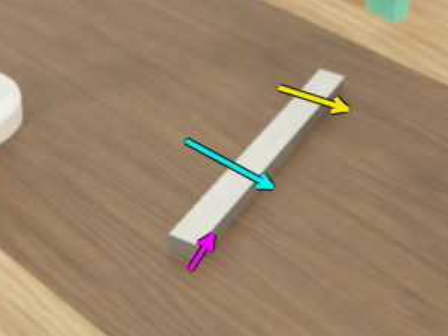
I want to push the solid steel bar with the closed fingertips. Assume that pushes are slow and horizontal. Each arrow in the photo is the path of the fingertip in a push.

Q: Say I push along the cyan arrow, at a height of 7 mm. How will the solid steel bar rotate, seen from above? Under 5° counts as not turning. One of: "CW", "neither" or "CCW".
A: CCW

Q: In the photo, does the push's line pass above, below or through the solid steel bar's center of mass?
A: Below it

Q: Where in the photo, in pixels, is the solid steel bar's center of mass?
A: (266, 153)

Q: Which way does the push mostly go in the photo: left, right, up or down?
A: right

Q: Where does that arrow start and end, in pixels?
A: From (187, 141) to (271, 186)
